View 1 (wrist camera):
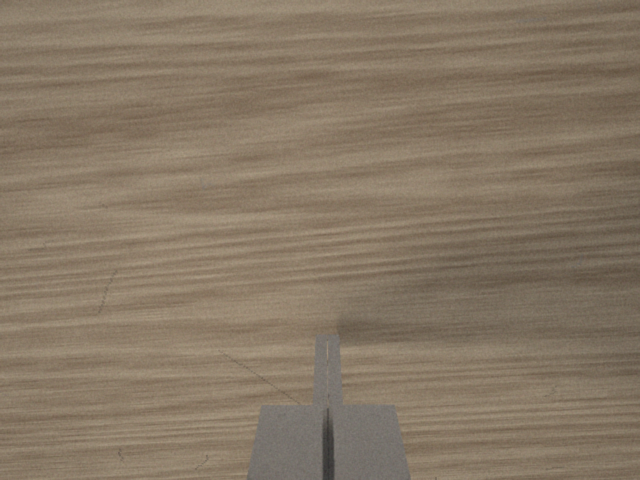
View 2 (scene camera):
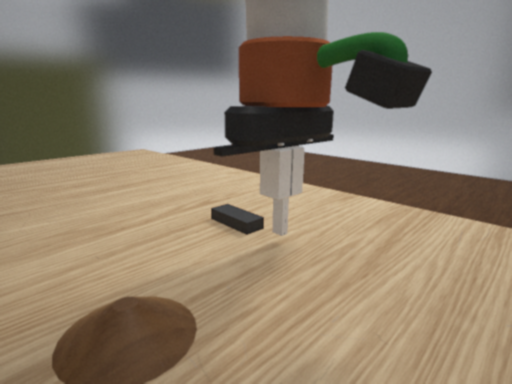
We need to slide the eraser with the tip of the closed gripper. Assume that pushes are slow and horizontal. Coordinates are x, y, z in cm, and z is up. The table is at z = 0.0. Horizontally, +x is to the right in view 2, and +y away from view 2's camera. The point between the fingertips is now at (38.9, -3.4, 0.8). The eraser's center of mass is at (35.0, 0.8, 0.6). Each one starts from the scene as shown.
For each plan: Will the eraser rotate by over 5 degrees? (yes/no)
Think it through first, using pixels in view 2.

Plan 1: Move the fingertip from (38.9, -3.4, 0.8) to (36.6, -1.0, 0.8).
Center of mass: (236, 218)
Path: (279, 233) to (253, 223)
The line of the push goes through the center of mass.
That leaves almost no lever to turn it.
Answer: no

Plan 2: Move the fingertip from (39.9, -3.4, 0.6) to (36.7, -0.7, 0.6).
Center of mass: (236, 218)
Path: (291, 235) to (254, 223)
The line of the push goes through the center of mass.
That leaves almost no lever to turn it.
Answer: no

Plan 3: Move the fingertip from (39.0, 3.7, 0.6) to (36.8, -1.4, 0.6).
Center of mass: (236, 218)
Path: (276, 208) to (255, 227)
Looking along the push, its line passes 2.6 cm left of the center of mass.
Pushing on the left turns it clockwise.
Answer: yes
